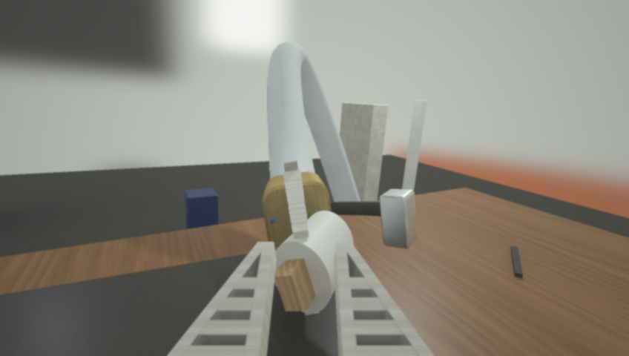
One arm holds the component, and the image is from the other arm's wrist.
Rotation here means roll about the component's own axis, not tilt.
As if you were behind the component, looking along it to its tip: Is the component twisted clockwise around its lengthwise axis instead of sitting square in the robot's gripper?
Yes
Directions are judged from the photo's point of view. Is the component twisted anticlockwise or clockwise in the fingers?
Anticlockwise
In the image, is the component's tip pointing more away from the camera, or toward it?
Toward
